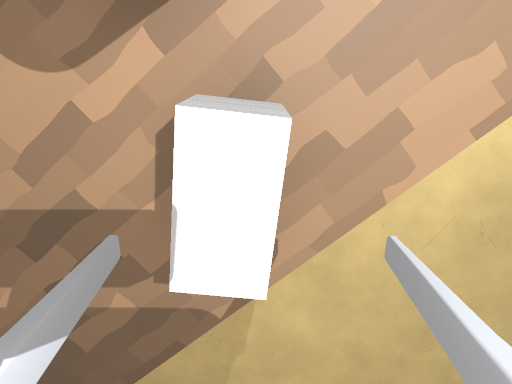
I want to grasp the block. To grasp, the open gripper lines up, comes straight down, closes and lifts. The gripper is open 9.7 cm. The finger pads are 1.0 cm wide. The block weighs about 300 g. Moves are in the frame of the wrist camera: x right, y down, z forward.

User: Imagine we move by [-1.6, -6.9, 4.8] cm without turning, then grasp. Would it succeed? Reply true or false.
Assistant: false

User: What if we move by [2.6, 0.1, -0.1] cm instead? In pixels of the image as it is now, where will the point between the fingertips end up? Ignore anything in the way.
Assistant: [324, 248]

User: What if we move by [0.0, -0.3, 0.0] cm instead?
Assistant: [252, 237]

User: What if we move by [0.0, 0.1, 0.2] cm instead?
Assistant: [252, 246]

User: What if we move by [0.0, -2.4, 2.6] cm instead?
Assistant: [253, 181]
